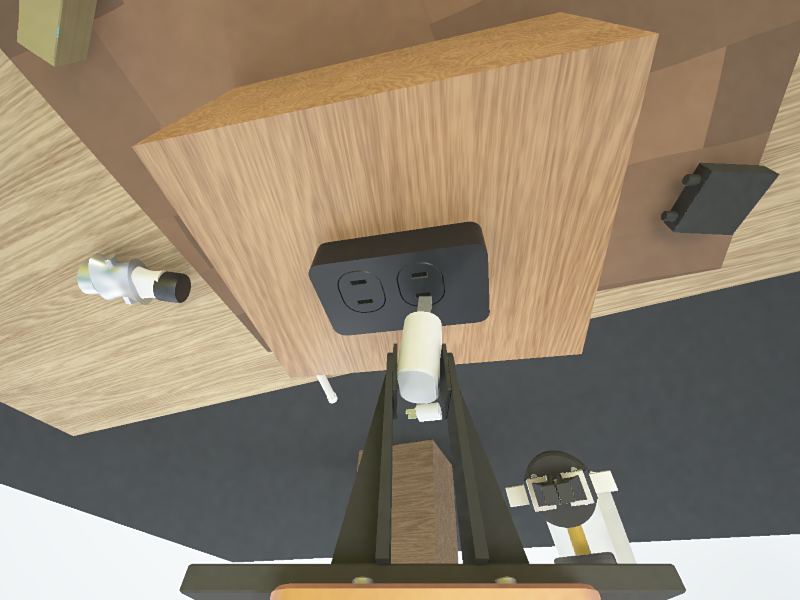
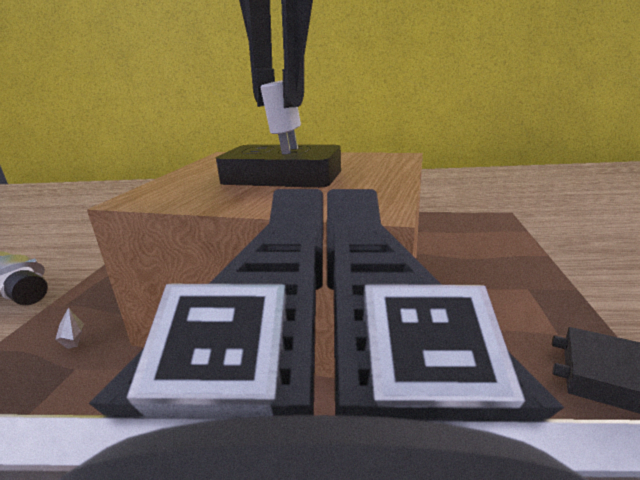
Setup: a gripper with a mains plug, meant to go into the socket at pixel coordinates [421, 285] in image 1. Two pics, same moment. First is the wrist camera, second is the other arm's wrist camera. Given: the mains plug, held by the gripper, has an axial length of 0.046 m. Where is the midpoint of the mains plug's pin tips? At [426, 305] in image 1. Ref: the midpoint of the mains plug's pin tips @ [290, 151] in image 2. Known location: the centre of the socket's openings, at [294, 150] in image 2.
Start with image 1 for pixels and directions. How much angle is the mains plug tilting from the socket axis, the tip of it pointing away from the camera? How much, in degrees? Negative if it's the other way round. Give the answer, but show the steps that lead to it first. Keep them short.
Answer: If it were straight, the mains plug would be seen about 43° from end-on
It's seen about 47° from end-on
Its rear end leans 47 - 43 = 4° away from the camera, so its tip points toward the camera
Answer: -4

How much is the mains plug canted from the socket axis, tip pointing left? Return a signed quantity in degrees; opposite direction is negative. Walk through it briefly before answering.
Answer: Tip at [426, 305]
30 mm back along its center line: [420, 355]
If it were straight, that would be at [427, 353]
The difference has a component of 6.4 px left
At about 2.3 px/mm, that's 6.4 / 2.3 = 2.8 mm
Its rear end leans asin(2.8 / 30) = 5° that way, so its tip points right
Answer: -5

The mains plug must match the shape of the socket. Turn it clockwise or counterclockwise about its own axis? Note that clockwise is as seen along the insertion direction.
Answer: counterclockwise

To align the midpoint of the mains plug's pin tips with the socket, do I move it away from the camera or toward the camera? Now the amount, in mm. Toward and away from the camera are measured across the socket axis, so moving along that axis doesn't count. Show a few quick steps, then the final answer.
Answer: Image 1: tip at [426, 305], socket at [421, 285]
Image 2: tip at [290, 151], socket at [294, 150]
Let g be the gap along the axis, d the offset away from image 1's camera, and s the offset to the right in image 1
s ≈ 2.6 mm
In image 1 it looks 10.0 mm out along the axis: 0.64 g + 0.76 d - 0.01 s = 10.0
In image 2 it looks -0.9 mm out along the axis: 0.98 g - 0.18 d - 0.09 s = -0.9
Solving: g = 1.5 mm, d = 11.9 mm
Answer: toward, 11.9 mm

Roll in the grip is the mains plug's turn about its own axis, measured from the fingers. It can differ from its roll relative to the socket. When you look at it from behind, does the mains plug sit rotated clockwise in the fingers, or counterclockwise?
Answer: counterclockwise

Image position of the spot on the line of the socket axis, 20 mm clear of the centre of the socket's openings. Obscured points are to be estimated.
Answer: [421, 315]

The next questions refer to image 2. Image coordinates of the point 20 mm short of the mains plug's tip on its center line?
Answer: [284, 122]

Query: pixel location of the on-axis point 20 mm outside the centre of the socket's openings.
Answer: [292, 121]

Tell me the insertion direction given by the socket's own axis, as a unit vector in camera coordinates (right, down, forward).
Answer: [0.05, 0.91, 0.42]

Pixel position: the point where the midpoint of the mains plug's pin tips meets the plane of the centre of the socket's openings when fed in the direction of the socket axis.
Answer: [290, 153]

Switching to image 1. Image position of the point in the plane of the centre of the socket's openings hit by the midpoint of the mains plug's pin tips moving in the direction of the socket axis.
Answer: [426, 303]
